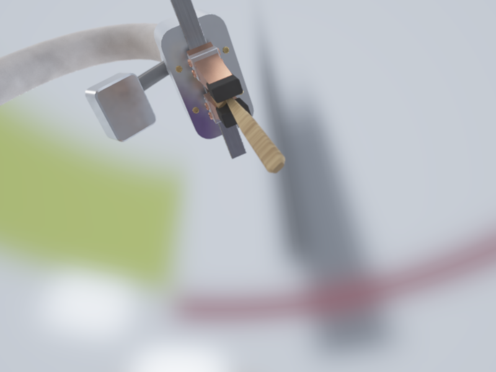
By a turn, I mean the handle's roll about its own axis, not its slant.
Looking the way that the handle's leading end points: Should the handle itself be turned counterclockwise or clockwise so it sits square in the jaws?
counterclockwise
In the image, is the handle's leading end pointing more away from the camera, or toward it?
toward
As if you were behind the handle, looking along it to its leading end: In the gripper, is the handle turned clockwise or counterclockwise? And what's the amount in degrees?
clockwise, 26°
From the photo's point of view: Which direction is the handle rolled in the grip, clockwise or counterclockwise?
counterclockwise
